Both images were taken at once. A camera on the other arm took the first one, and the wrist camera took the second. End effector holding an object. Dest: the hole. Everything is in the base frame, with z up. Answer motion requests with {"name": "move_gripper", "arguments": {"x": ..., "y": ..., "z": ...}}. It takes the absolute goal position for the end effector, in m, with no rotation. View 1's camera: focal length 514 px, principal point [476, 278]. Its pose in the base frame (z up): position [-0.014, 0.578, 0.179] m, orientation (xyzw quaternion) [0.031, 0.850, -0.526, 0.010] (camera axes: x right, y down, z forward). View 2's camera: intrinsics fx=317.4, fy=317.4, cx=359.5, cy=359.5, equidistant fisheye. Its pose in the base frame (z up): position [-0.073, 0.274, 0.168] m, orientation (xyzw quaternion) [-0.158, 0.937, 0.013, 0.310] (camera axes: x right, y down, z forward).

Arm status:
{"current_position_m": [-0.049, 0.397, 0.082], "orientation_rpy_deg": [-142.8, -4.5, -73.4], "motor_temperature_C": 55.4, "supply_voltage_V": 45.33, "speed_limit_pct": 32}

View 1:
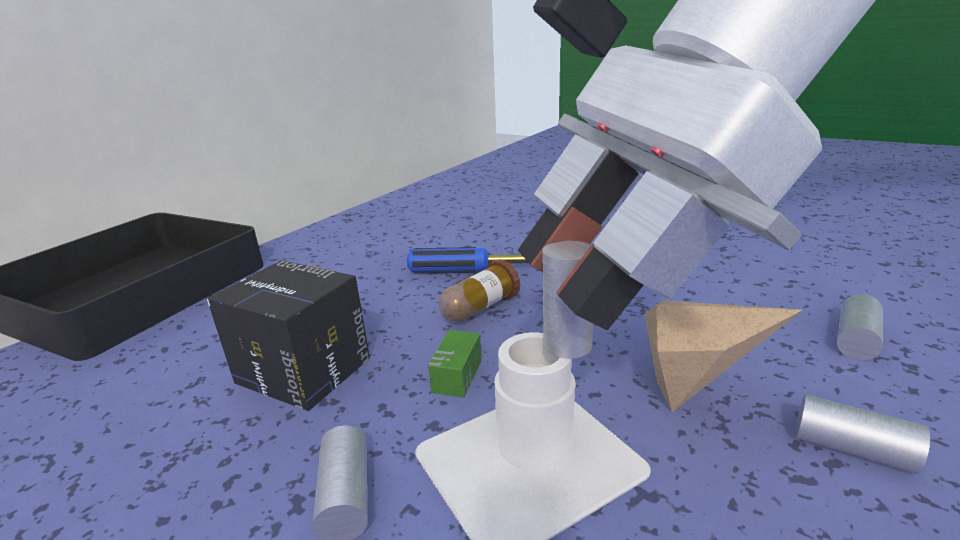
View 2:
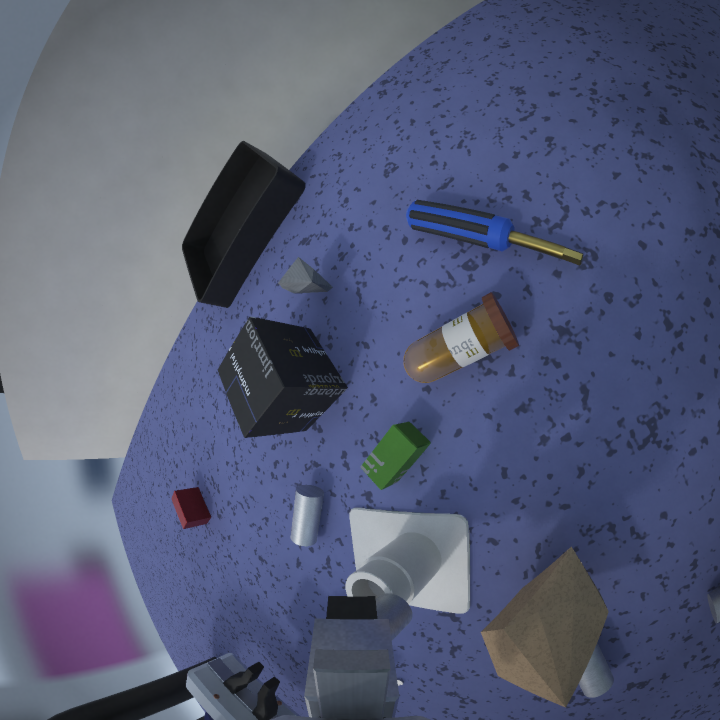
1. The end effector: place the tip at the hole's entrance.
{"name": "move_gripper", "arguments": {"x": -0.035, "y": 0.400, "z": 0.082}}
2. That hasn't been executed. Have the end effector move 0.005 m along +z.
{"name": "move_gripper", "arguments": {"x": -0.049, "y": 0.397, "z": 0.087}}
